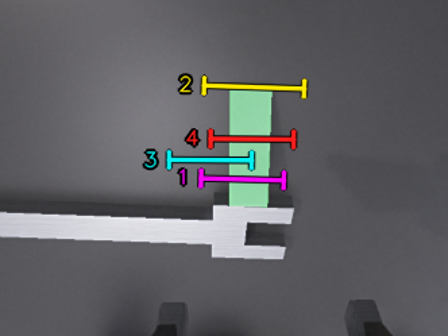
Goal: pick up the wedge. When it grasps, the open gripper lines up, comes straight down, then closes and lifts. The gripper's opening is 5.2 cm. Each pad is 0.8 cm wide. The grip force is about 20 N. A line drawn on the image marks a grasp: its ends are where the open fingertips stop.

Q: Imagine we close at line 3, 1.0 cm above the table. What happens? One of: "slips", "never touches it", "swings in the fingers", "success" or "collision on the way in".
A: collision on the way in
